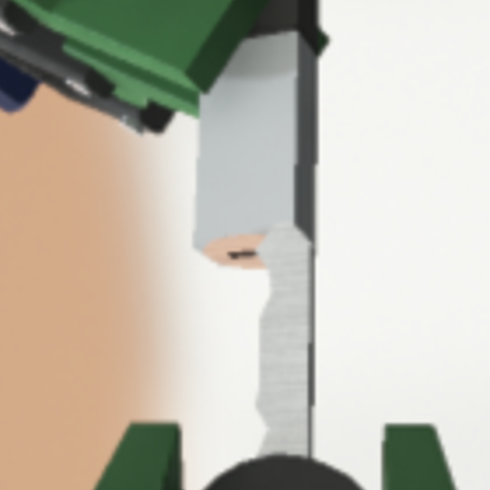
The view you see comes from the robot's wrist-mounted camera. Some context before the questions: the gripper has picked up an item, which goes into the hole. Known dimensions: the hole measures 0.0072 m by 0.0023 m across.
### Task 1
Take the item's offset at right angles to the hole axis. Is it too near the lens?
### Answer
Yes

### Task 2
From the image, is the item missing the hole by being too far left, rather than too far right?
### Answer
No
